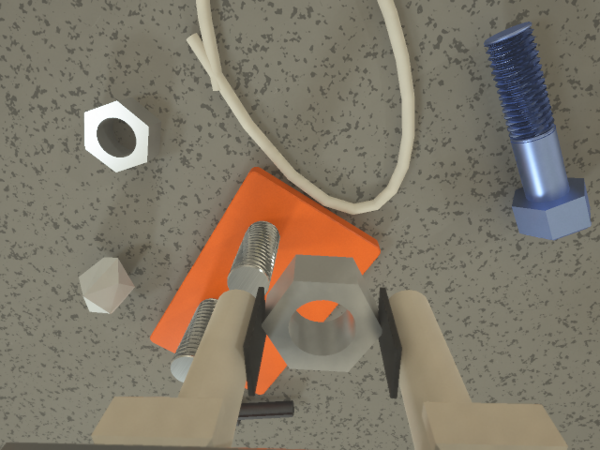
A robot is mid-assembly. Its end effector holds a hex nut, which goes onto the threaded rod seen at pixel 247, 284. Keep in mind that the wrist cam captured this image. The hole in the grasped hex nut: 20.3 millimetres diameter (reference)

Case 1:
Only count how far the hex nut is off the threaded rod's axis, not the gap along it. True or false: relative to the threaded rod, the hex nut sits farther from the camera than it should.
False

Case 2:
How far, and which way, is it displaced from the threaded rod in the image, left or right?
29.0 mm right
